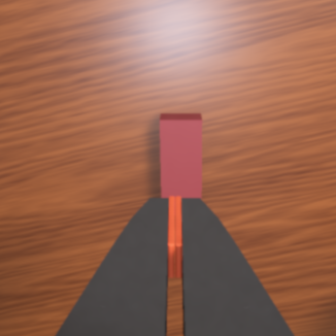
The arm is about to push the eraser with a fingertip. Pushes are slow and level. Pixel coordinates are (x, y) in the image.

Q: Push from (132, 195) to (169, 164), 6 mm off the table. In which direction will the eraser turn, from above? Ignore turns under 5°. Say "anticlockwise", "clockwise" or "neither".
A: neither
